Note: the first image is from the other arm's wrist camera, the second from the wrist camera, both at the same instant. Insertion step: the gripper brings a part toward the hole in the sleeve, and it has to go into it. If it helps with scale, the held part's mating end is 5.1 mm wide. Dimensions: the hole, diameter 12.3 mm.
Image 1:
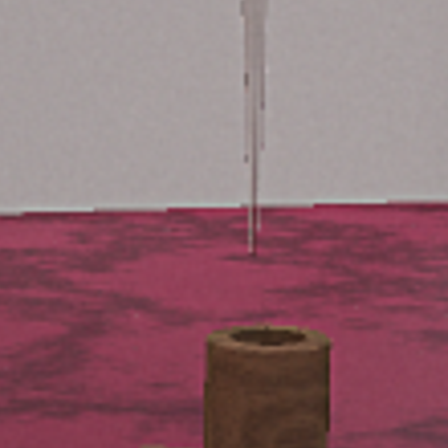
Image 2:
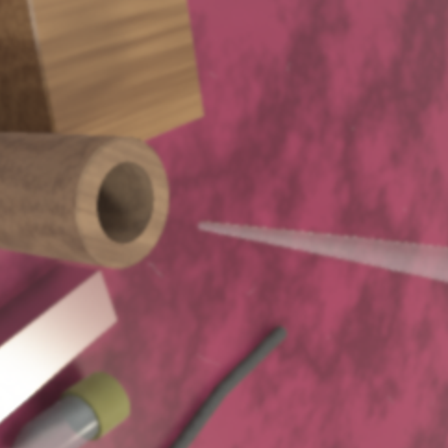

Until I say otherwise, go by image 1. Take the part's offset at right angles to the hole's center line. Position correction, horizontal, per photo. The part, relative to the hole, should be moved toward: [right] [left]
Right
